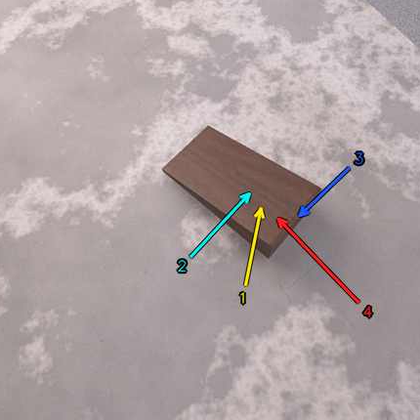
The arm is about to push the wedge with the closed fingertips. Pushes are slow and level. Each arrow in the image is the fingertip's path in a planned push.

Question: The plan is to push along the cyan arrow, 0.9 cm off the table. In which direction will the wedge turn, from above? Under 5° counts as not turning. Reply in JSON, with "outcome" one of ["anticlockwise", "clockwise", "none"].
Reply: {"outcome": "none"}
